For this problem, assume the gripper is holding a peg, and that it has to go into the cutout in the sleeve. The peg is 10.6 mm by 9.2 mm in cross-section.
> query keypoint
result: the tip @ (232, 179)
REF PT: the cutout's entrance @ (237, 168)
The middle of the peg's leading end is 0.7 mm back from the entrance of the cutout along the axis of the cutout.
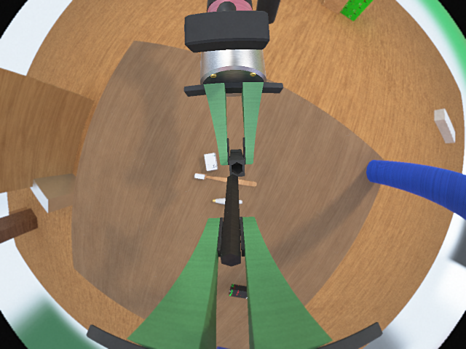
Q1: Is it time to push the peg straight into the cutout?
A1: No. Tilt the peg's rear end 6 degrees toward the viewer, pivoting on its tip. Shift the peg 3.9 mm to the right and 9.6 mm toward the viewer. Then slide it straight in.
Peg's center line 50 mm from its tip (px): (231, 216)
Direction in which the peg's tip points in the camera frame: [0.01, -0.42, 0.91]
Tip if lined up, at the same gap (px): (237, 168)
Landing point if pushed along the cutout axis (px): (232, 179)
